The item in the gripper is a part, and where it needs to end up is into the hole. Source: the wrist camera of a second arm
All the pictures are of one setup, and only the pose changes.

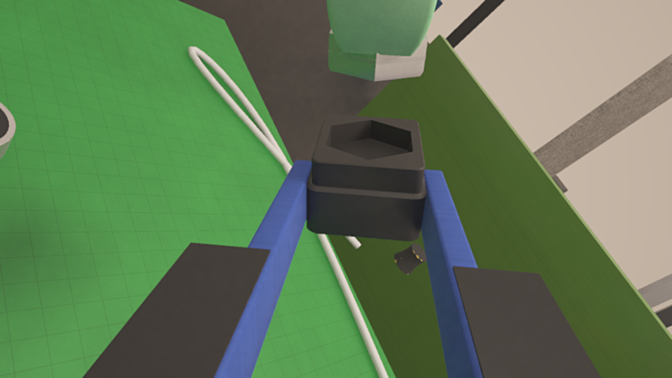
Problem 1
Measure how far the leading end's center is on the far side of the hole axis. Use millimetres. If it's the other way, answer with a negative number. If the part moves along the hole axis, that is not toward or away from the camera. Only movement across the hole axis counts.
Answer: 0.0
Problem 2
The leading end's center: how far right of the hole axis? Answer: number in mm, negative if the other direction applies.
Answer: 0.0

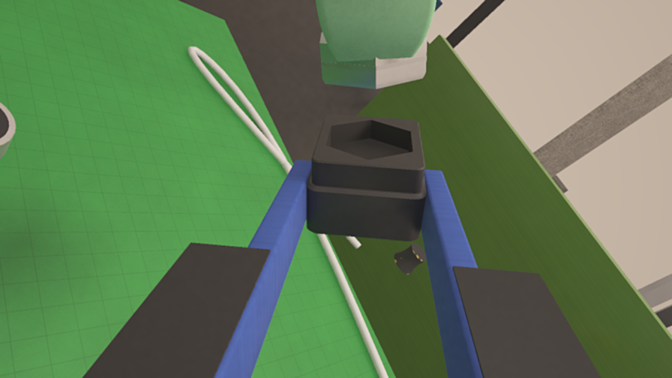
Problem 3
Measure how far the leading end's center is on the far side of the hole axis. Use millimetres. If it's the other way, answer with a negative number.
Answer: -10.5
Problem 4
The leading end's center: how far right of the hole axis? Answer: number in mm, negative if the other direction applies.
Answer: -0.8

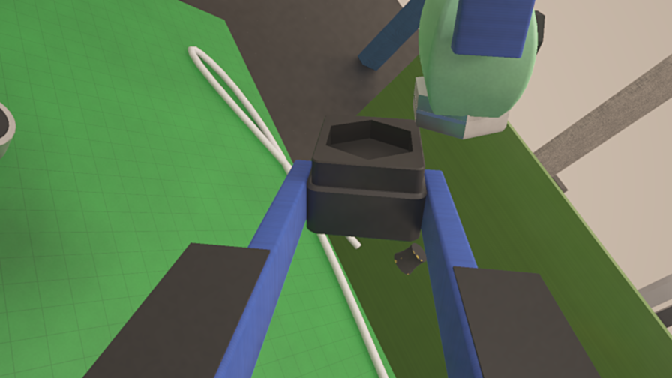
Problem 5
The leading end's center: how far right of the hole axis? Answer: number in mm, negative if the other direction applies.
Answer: 24.4
